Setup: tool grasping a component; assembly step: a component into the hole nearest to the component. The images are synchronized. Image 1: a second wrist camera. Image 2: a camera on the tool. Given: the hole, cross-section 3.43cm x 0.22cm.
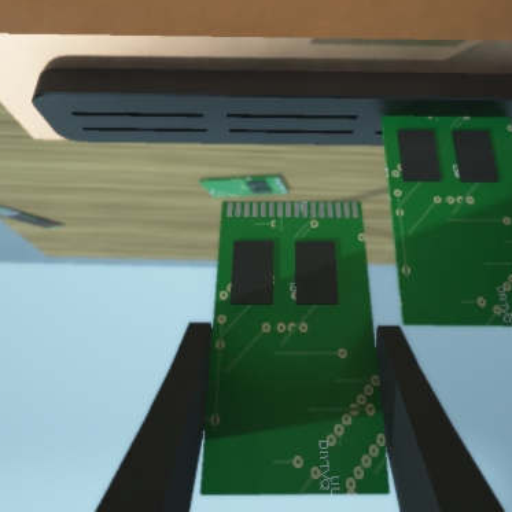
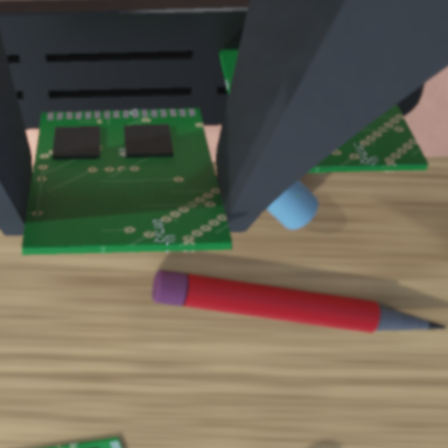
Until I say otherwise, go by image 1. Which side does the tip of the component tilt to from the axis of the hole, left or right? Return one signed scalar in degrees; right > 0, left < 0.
-1

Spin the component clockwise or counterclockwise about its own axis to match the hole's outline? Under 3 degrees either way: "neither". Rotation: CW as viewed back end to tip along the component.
neither

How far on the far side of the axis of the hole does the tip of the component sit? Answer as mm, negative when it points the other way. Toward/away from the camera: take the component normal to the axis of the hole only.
2.6

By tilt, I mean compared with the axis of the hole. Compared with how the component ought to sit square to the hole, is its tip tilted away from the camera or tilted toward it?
Away from the camera

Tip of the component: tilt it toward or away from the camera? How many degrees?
Toward, 7°
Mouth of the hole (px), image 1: (292, 116)
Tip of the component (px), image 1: (291, 202)
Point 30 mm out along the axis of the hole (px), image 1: (292, 236)
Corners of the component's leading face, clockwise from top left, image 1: (222, 200), (361, 201), (360, 203), (222, 203)
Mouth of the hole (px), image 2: (119, 56)
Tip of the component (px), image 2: (120, 113)
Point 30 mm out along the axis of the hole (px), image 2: (120, 124)
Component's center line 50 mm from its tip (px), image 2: (126, 236)
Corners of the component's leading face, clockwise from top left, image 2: (41, 112), (199, 108), (198, 114), (42, 119)
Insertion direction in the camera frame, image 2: [0.00, -0.60, 0.80]
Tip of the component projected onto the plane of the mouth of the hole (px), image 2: (119, 66)
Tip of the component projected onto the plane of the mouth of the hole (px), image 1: (291, 120)

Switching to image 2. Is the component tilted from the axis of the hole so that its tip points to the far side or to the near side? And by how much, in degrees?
Far side, 7 degrees

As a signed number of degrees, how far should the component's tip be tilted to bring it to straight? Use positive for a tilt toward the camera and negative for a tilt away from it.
+7°
